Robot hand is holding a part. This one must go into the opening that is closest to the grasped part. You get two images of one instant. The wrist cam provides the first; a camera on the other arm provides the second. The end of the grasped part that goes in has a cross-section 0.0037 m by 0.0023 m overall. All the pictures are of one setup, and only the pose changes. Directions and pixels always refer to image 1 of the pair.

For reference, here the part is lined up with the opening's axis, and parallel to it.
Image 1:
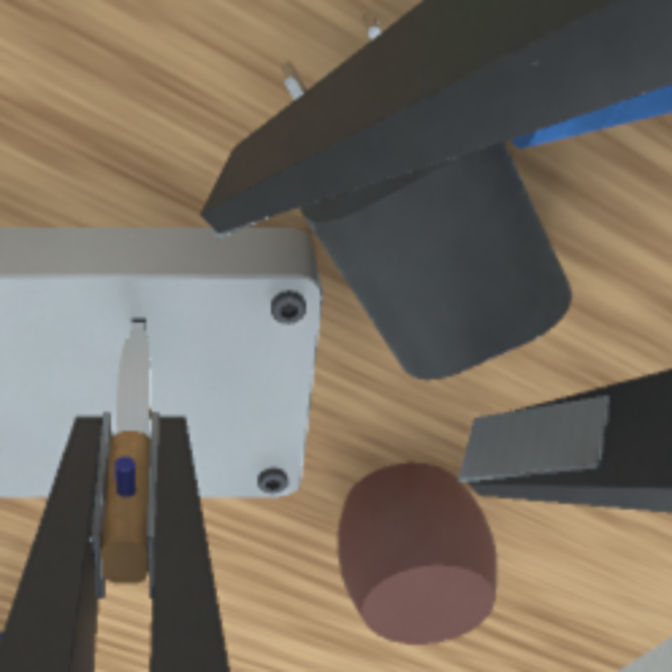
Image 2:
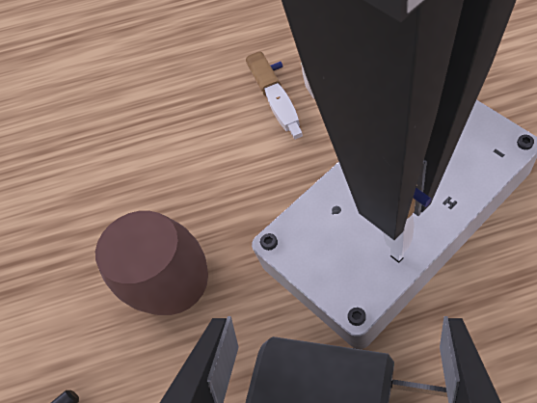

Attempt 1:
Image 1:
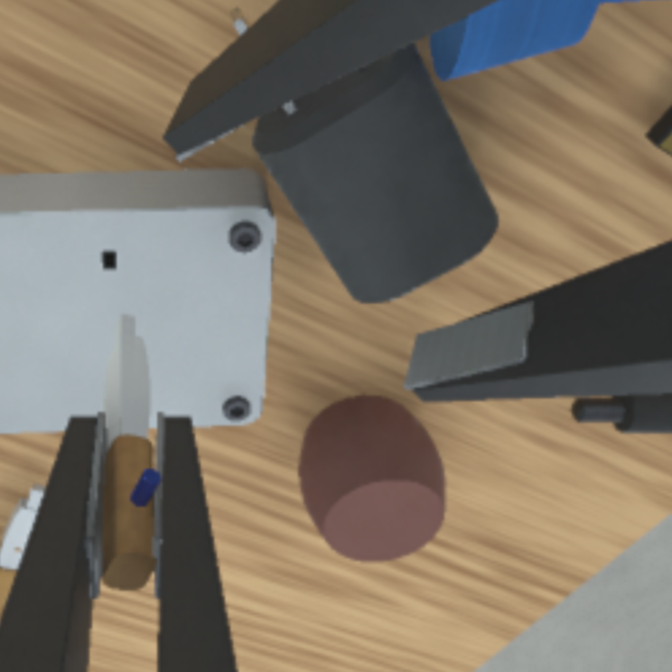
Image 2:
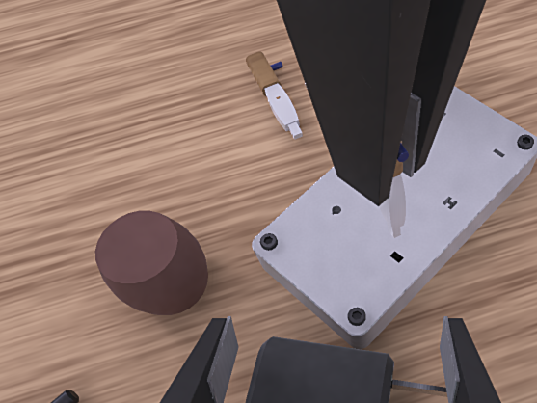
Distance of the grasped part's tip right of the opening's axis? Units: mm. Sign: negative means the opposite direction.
2.7

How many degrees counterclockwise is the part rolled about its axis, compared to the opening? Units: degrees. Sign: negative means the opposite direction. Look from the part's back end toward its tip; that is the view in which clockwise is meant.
-21

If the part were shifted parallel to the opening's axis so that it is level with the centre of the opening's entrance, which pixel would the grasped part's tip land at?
(124, 255)

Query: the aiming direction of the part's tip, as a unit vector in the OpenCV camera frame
[-0.06, -0.71, 0.70]
